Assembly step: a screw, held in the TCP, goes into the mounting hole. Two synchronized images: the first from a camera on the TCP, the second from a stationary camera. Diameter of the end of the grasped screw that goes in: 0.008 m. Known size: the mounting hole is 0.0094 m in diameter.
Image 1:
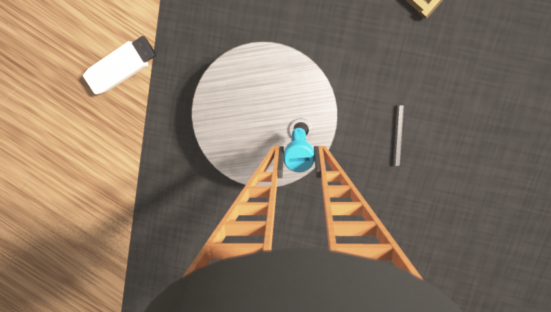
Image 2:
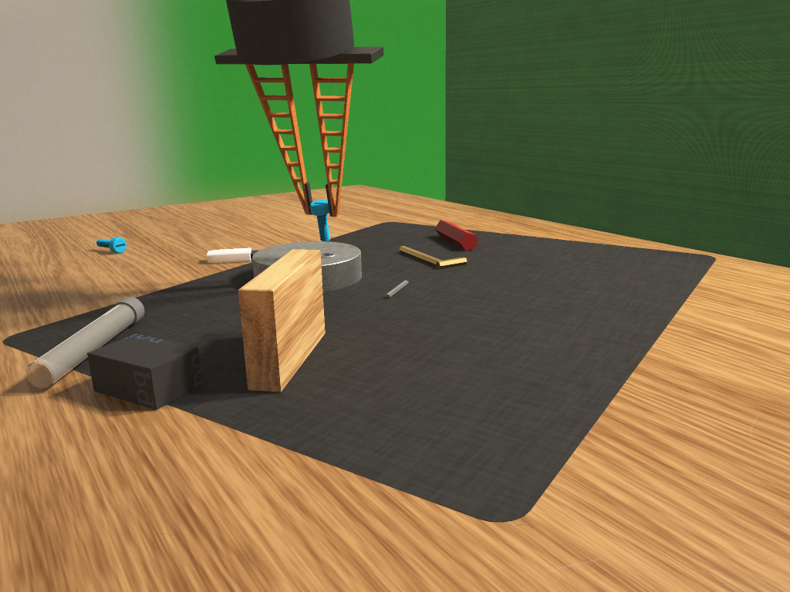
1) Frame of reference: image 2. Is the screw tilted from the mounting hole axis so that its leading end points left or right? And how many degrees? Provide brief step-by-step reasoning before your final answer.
Leading end at [325, 239]
30 mm back along its center line: [319, 204]
If it were straight, that would be at [323, 201]
The difference has a component of 3.6 px left
At about 1.31 px/mm, that's 3.6 / 1.31 = 2.7 mm
Its tail end leans asin(2.7 / 30) = 5° that way, so its leading end points right
=> right, 5°
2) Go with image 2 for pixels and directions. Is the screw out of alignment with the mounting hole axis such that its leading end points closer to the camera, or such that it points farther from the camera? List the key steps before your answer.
If it were straight, the screw would be seen about 78° from end-on
It's seen about 64° from end-on
Its tail end leans 78 - 64 = 14° closer to the camera, so its leading end points farther from the camera
=> farther
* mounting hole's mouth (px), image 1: [300, 130]
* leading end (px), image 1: [298, 134]
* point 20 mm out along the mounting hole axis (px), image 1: [300, 135]
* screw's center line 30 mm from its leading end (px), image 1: [299, 159]
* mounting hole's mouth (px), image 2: [327, 254]
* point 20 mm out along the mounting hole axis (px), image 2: [326, 229]
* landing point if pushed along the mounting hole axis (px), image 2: [326, 254]
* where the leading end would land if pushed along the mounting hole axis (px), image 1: [299, 131]
